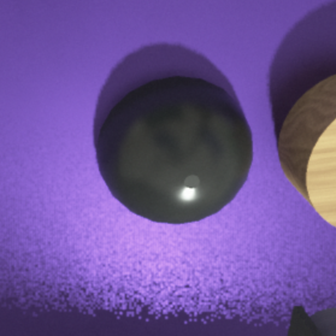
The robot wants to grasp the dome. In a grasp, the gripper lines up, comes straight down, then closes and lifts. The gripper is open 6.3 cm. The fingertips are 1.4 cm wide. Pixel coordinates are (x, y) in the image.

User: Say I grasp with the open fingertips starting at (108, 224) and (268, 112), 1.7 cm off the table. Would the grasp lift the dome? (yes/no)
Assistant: no
